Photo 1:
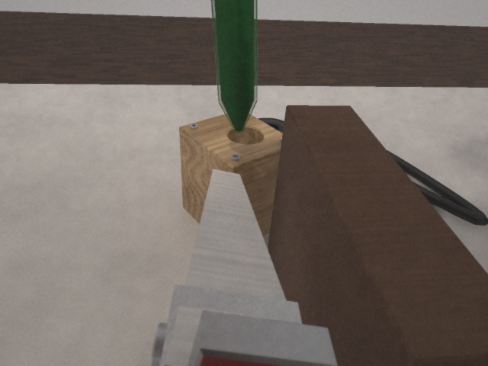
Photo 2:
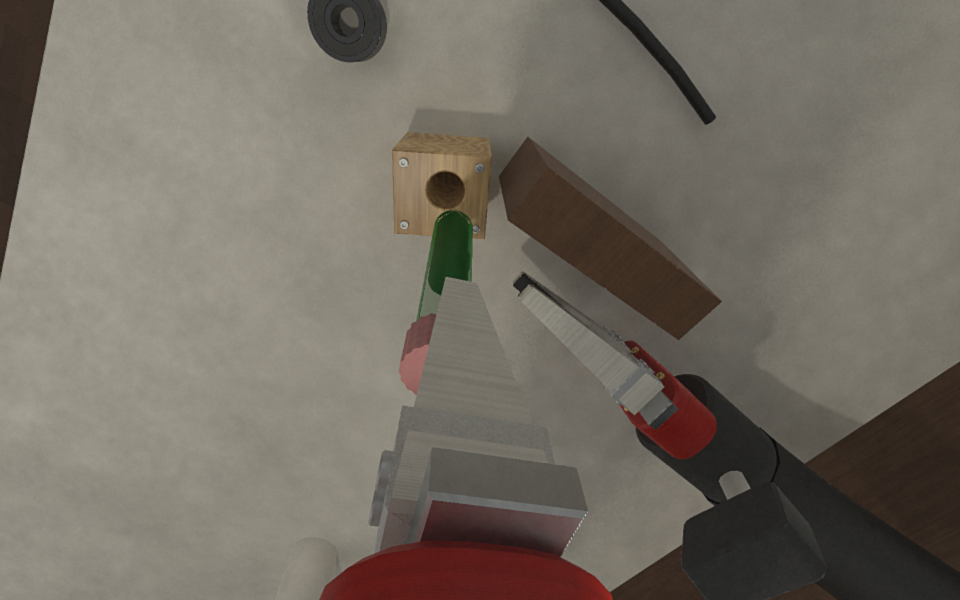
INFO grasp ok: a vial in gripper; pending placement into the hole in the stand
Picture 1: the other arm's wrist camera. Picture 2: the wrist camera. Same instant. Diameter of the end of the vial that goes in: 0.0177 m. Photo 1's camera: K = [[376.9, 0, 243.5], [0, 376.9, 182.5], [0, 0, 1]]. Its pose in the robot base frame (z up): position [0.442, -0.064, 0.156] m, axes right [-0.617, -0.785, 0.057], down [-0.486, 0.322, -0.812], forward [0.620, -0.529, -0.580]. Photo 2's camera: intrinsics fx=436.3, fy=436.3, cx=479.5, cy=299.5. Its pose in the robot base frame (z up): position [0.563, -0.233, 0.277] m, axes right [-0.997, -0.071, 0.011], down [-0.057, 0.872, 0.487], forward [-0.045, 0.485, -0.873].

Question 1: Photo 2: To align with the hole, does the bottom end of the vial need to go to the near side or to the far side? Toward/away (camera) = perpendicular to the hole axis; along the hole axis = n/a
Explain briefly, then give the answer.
Photo 2: tip at (455, 213), hole at (445, 191)
Photo 1: tip at (238, 130), hole at (245, 134)
Let g be the gap along the axis, d the offset away from photo 2's camera, and s the offset to the right in photo 2
s ≈ 6.2 mm
In photo 2 it looks 9.5 mm out along the axis: 0.27 g + 0.96 d - 0.05 s = 9.5
In photo 1 it looks 1.6 mm out along the axis: 0.88 g - 0.26 d - 0.39 s = 1.6
Solving: g = 7.0 mm, d = 8.2 mm
=> near side

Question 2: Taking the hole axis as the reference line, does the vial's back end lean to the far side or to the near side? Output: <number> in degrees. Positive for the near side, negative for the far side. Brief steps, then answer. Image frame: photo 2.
Tip at (455, 213)
50 mm back along its center line: (449, 266)
If it were straight, that would be at (450, 254)
The difference has a component of 11.9 px to the far side
At about 2.35 px/mm, that's 11.9 / 2.35 = 5.1 mm
Its back end leans asin(5.1 / 50) = 6° that way, so its tip points to the near side
=> -6

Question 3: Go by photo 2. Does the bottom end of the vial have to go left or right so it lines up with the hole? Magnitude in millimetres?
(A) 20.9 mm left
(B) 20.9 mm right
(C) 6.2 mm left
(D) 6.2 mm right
C

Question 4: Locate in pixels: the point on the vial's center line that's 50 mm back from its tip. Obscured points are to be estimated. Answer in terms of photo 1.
(234, 21)

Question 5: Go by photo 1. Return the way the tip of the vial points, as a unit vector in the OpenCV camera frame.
[0.02, 0.78, 0.63]

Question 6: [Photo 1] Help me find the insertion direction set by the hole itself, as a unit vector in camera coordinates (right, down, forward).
[-0.06, 0.81, 0.58]

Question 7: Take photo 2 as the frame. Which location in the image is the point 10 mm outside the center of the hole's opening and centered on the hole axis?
(444, 196)

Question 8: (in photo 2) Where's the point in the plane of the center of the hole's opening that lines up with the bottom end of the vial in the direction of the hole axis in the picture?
(455, 209)

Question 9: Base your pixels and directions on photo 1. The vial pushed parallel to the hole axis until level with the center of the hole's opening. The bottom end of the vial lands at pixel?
(238, 143)

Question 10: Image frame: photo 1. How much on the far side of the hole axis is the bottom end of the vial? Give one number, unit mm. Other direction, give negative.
-9.6

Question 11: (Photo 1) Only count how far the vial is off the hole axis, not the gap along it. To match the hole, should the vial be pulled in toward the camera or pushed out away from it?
Pushed out
